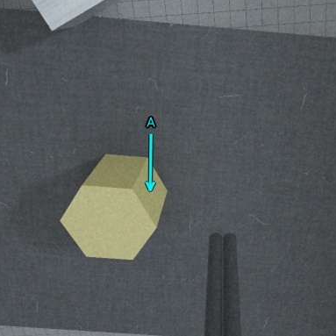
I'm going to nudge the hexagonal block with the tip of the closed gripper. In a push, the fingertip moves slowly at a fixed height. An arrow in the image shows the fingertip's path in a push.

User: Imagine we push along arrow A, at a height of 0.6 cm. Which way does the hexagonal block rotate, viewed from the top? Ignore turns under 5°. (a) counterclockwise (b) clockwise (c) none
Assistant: b
